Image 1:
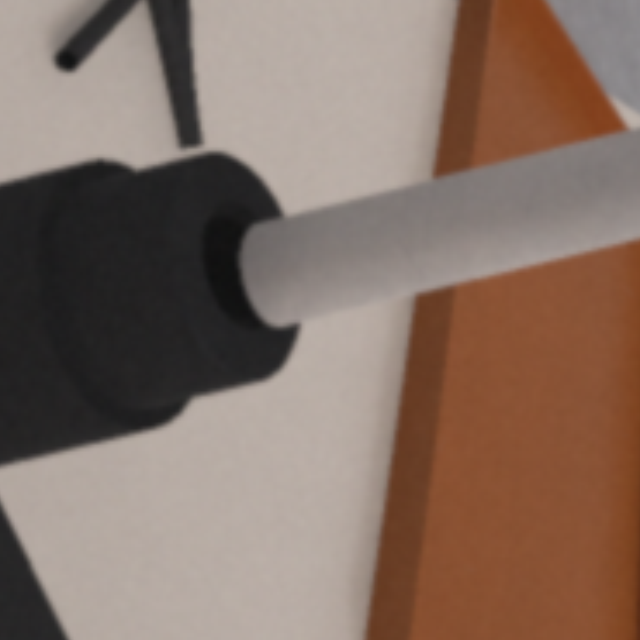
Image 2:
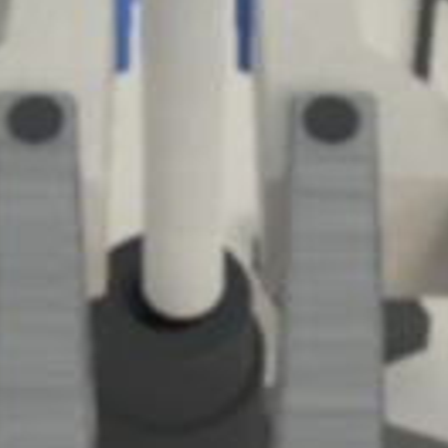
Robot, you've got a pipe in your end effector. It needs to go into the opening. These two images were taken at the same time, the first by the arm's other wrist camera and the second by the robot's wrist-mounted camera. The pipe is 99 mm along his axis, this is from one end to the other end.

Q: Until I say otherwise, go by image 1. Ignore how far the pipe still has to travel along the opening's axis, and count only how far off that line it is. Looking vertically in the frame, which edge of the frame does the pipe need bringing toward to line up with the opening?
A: The top edge
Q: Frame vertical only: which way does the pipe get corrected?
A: Toward the top
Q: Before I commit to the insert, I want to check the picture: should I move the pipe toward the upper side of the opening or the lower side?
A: Move it toward the upper side in the picture.
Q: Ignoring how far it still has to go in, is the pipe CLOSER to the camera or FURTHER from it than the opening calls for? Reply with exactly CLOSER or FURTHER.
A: FURTHER
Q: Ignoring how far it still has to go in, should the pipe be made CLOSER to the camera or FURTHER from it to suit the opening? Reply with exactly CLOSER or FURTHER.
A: CLOSER
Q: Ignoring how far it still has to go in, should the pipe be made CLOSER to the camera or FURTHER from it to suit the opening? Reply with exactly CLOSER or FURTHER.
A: CLOSER
